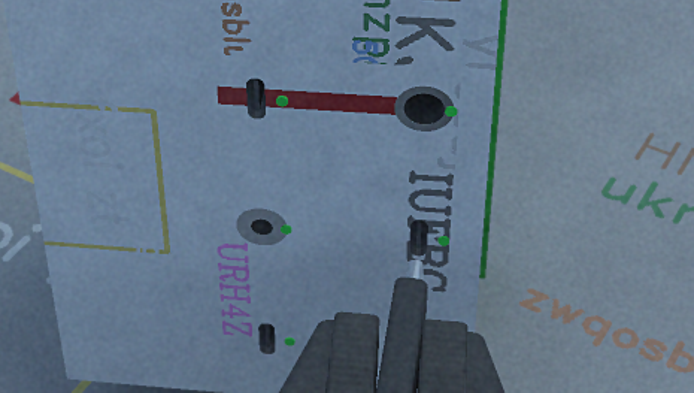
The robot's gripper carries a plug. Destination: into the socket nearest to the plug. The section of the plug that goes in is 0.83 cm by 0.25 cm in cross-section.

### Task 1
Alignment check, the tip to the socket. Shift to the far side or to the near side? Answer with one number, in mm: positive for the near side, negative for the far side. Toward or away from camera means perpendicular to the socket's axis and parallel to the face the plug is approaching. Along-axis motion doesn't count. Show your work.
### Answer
Tip at [415, 276], socket at [418, 238]
Gap along the axis ≈ 13.3 mm
Pushed straight in, it lands at [419, 219]
Its miss has a component of 19.1 px to the near side
Scale that way ≈ 4.07 px/mm
Offset = 19.1 / 4.07 = 4.7 mm
Answer: -4.7
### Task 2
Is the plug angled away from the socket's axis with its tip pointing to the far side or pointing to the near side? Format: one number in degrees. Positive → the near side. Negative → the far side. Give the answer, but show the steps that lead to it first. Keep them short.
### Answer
If it were straight, the plug would be seen about 47° from end-on
It's seen about 47° from end-on
Its rear end leans 47 - 47 = 0°
Answer: 0
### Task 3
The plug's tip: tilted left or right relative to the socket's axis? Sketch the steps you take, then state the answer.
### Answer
Tip at [415, 276]
20 mm back along its center line: [400, 369]
If it were straight, that would be at [408, 370]
The difference has a component of 8.4 px left
At about 6.44 px/mm, that's 8.4 / 6.44 = 1.3 mm
Its rear end leans asin(1.3 / 20) = 4° that way, so its tip points right
Answer: Right
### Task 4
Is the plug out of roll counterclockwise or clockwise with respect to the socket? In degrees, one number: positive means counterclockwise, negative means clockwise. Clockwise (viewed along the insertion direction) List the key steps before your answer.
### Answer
Across its tip, its midline runs from [408, 275] to [423, 277]
Matched to the socket, that would run from [408, 275] to [423, 276]
So it's rolled about 0°
Answer: 0
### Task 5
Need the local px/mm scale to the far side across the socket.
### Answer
4.0
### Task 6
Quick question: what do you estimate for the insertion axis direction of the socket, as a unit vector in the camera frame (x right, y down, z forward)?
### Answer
[0.14, -0.62, 0.77]
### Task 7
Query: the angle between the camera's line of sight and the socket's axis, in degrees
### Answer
46 degrees
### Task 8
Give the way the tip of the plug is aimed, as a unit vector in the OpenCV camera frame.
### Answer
[0.21, -0.61, 0.76]
